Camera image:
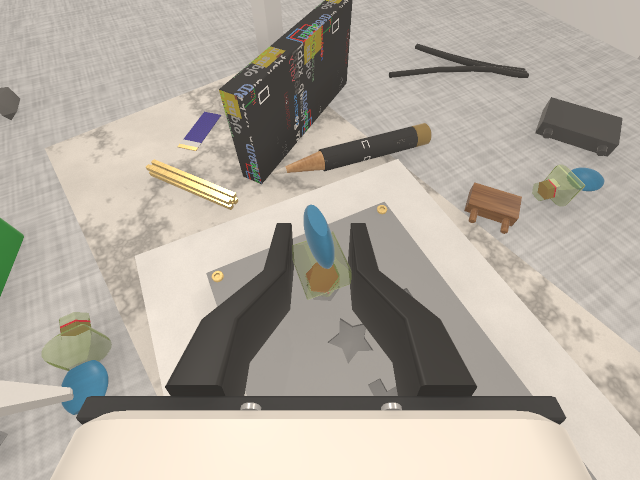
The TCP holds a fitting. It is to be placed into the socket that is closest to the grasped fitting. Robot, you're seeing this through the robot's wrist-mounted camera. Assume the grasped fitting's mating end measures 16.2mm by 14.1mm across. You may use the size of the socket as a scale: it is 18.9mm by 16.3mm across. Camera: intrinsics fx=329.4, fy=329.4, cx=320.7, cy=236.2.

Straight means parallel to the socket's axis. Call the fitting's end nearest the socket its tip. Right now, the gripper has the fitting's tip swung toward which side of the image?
Right
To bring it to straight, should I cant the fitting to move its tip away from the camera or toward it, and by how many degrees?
Tip toward the camera, 2°
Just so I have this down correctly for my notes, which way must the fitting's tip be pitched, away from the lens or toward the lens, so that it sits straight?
Toward
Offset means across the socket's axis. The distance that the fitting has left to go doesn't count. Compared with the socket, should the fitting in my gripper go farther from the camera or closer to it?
It should go farther from the camera.
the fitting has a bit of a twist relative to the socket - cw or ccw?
cw
